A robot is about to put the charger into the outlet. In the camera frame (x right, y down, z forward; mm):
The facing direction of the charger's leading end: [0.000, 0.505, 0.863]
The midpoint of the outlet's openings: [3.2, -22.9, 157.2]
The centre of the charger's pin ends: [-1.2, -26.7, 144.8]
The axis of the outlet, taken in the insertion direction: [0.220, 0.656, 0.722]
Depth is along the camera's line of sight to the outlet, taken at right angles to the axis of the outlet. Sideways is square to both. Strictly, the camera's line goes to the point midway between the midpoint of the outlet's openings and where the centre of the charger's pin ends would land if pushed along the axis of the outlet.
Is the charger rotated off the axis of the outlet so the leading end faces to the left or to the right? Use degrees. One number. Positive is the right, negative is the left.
-10
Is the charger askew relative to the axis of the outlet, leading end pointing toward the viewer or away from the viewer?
away
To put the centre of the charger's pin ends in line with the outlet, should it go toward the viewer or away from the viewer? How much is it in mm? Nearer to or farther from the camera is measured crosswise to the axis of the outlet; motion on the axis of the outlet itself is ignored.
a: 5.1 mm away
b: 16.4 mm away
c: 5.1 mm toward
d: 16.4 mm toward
a
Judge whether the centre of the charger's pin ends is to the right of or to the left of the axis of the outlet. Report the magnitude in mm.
left, 2.6 mm
